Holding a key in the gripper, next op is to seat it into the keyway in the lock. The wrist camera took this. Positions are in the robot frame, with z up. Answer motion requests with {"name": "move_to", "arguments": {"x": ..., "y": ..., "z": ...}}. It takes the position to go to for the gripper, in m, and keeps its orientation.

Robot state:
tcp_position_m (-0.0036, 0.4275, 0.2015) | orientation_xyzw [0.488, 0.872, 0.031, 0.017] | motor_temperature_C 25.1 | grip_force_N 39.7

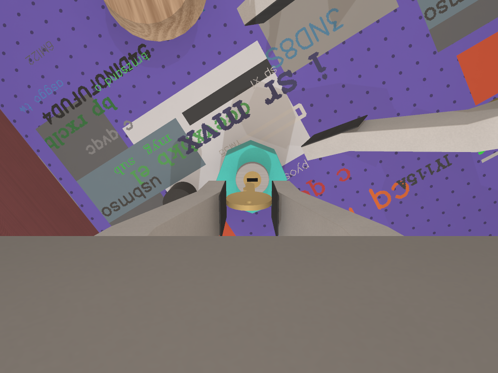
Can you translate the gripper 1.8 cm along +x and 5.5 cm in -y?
{"name": "move_to", "arguments": {"x": 0.0144, "y": 0.3725, "z": 0.2015}}
